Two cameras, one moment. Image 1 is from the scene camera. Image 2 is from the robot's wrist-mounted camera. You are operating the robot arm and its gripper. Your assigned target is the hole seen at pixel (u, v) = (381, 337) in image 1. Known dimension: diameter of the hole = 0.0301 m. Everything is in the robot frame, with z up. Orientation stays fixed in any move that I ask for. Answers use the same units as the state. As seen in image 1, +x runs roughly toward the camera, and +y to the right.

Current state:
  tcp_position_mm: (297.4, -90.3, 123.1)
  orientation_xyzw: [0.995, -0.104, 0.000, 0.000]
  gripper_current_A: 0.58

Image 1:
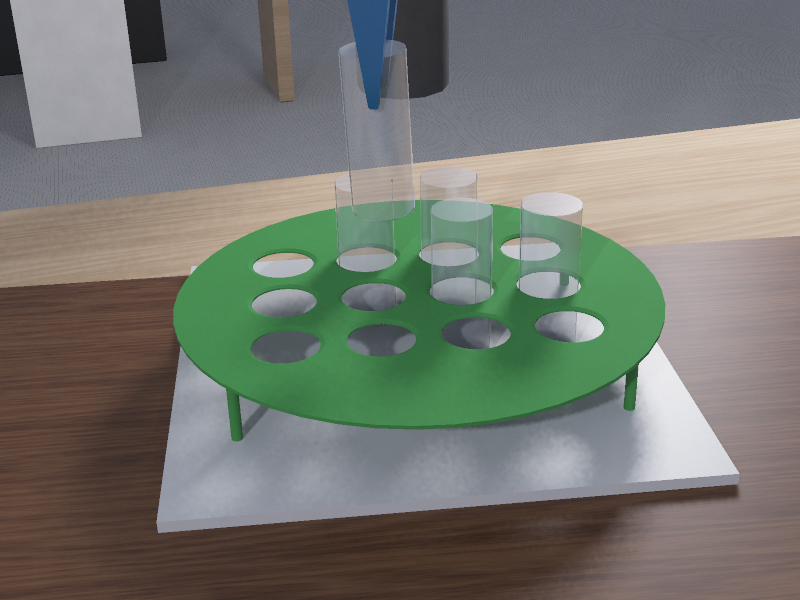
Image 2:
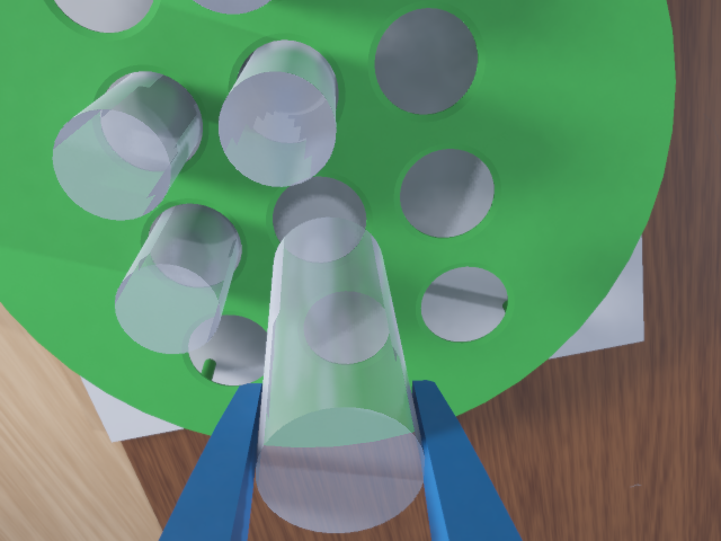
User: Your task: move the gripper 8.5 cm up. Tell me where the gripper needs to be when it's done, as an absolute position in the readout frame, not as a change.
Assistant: (297.4, -90.3, 208.1)
